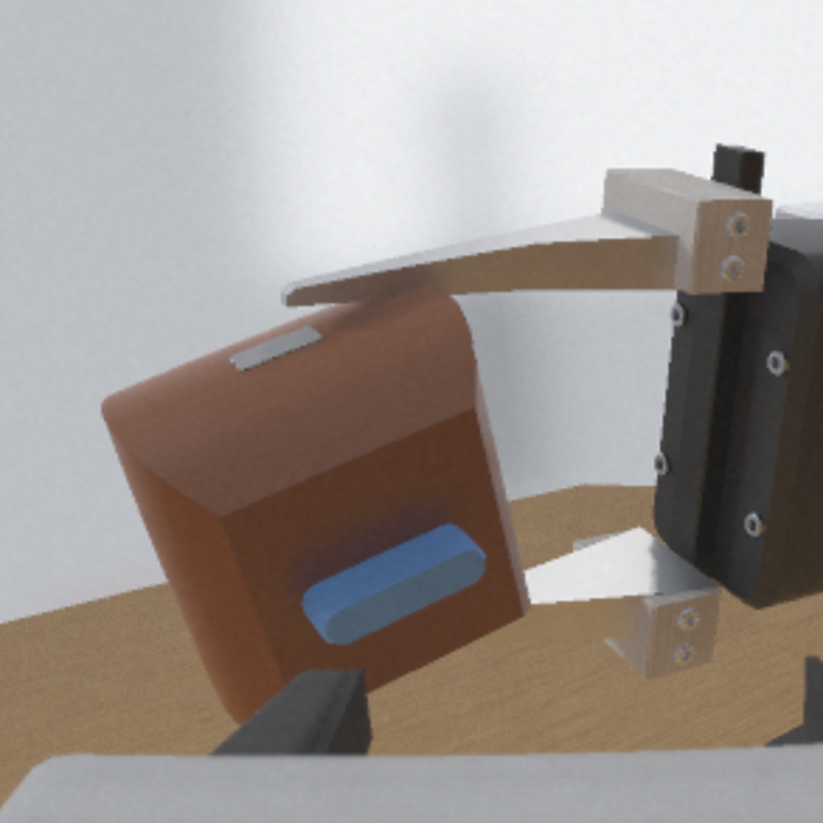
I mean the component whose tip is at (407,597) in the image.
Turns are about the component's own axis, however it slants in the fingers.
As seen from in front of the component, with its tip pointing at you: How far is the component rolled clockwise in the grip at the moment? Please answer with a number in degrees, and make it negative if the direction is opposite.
-15

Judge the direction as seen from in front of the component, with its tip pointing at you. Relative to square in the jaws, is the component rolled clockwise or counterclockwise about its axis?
Counterclockwise

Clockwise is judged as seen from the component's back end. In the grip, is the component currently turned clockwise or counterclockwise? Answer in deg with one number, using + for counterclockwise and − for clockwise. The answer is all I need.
-15

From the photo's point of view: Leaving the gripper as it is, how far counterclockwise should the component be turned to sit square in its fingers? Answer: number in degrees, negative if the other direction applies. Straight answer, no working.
-15
